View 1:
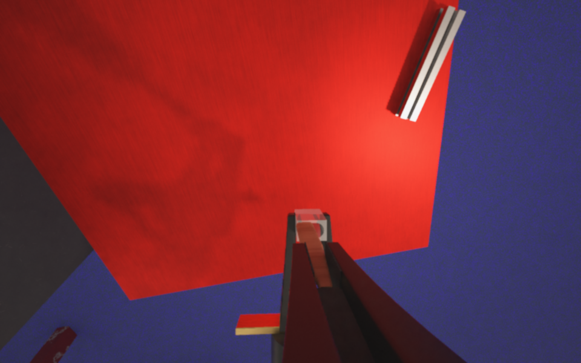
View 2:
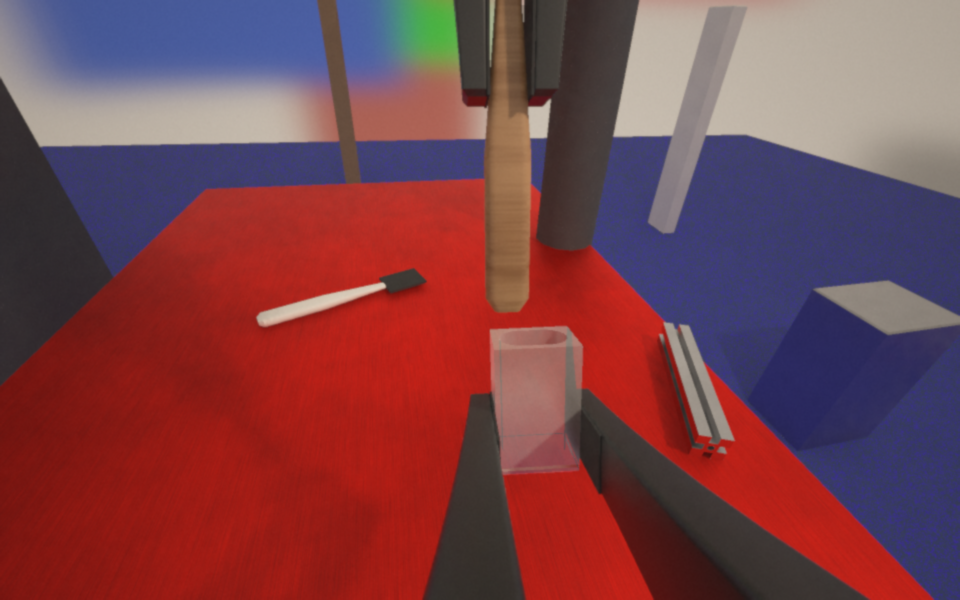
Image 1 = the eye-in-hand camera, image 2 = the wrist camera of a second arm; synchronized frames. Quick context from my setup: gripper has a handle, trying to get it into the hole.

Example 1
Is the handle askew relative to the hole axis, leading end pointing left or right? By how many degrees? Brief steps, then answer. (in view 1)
Leading end at [304, 224]
50 mm back along its center line: [313, 251]
If it were straight, that would be at [311, 251]
The difference has a component of 1.5 px right
At about 1.81 px/mm, that's 1.5 / 1.81 = 0.8 mm
Its rear end leans asin(0.8 / 50) = 1° that way, so its leading end points left
Answer: Left, 1°
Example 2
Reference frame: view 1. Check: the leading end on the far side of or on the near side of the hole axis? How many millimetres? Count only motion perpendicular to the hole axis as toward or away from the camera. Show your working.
View 1: leading end at [304, 224], hole at [311, 230]
View 2: leading end at [506, 310], hole at [533, 337]
Let g be the gap along the axis, d the offset away from view 1's camera, and s the offset to the right in view 1
s ≈ -4.2 mm
In view 1 it looks -6.3 mm out along the axis: 0.33 g + 0.94 d + 0.03 s = -6.3
In view 2 it looks 7.8 mm out along the axis: 0.94 g - 0.3 d + 0.15 s = 7.8
Solving: g = 6.2 mm, d = -8.7 mm
Answer: Near side, 8.7 mm
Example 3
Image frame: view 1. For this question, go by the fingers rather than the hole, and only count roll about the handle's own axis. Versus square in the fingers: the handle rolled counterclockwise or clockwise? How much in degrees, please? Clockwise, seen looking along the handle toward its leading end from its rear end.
0°
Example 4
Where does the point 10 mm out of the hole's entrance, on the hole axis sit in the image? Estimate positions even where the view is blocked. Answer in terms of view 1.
[313, 234]
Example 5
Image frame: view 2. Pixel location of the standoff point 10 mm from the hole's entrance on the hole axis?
[533, 303]
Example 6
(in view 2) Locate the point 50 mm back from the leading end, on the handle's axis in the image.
[507, 130]
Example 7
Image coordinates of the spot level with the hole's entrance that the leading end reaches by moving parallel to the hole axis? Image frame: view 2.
[507, 330]
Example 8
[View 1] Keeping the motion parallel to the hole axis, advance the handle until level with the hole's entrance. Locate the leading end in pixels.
[303, 222]
